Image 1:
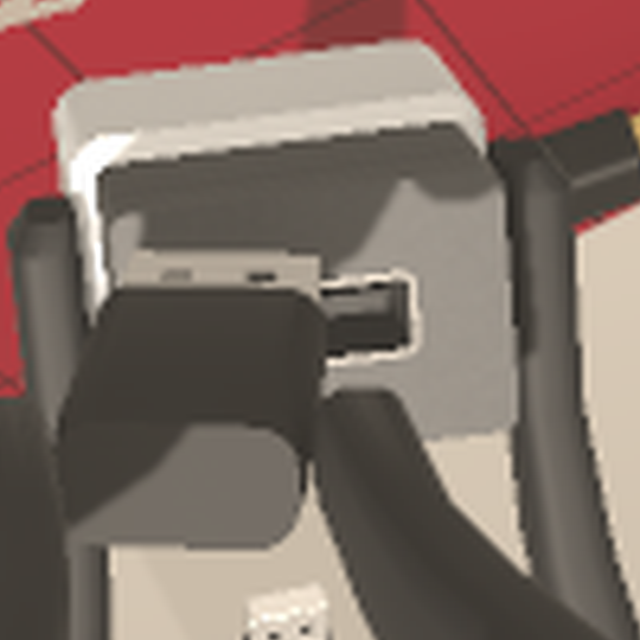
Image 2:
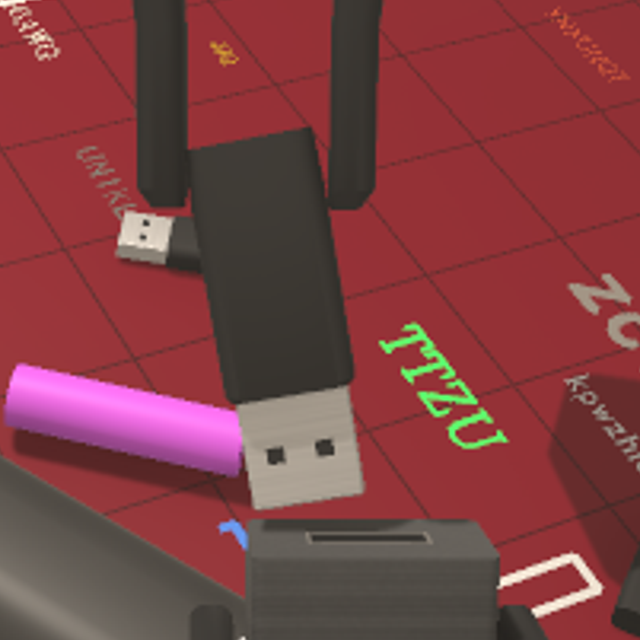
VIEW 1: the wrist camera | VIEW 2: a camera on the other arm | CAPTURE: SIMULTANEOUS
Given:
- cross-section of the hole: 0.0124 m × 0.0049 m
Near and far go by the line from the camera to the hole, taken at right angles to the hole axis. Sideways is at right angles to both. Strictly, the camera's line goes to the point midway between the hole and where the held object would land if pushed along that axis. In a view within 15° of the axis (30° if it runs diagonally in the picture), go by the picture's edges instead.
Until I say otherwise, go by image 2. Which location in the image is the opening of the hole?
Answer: (368, 538)
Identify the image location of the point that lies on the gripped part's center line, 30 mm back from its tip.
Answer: (262, 223)
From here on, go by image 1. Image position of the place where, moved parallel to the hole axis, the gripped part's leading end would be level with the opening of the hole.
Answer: (219, 271)
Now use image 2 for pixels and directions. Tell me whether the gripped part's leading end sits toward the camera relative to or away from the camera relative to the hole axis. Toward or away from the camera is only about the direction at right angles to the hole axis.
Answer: Away
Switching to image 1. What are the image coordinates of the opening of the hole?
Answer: (316, 324)
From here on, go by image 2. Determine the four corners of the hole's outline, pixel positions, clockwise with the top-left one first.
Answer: (309, 532), (423, 532), (429, 543), (312, 543)
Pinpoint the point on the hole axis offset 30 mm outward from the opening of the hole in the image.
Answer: (375, 254)
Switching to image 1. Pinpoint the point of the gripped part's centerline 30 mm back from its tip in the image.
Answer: (187, 434)
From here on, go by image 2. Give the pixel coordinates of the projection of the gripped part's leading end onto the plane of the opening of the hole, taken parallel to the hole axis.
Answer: (309, 528)
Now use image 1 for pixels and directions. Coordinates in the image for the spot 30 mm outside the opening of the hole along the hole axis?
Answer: (388, 479)
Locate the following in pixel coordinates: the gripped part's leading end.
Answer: (225, 285)
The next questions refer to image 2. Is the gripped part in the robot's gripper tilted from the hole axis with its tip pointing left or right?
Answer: Right
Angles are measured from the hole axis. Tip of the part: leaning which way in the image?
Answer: Right
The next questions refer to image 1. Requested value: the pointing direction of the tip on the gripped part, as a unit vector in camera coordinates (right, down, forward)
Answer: [0.16, -0.30, 0.94]
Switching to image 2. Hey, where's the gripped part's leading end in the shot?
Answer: (310, 499)
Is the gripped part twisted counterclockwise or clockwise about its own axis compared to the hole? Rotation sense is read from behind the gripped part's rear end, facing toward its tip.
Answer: Clockwise
